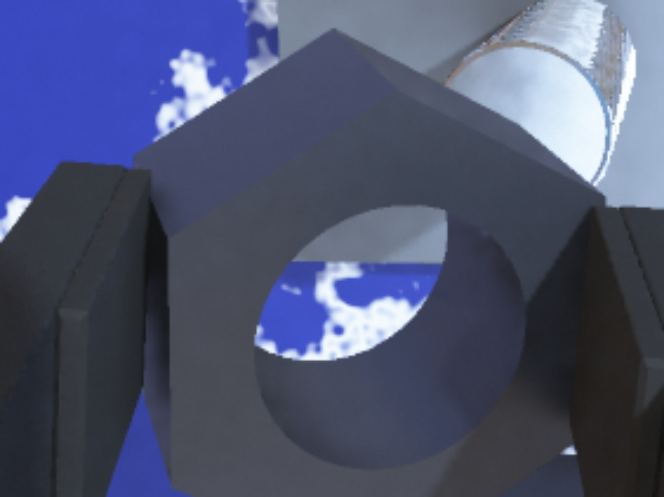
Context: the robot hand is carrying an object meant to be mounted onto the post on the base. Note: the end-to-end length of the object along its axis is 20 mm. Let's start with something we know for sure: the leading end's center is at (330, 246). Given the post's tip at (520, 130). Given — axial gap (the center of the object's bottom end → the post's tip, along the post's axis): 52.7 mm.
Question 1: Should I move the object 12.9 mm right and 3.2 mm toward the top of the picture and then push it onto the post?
Not yet. Tilt the object's rear end 28° left and 9° toward the top of the picture, pivoting on its leading end. Then make that move, and push it straight on.

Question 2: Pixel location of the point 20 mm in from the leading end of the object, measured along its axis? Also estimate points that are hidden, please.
(391, 337)

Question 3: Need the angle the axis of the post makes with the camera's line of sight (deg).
11°

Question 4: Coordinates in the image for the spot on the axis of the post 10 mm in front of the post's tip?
(511, 144)

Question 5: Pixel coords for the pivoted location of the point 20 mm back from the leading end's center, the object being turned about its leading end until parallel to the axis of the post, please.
(276, 301)

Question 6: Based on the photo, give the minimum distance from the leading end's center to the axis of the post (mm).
13.3 mm
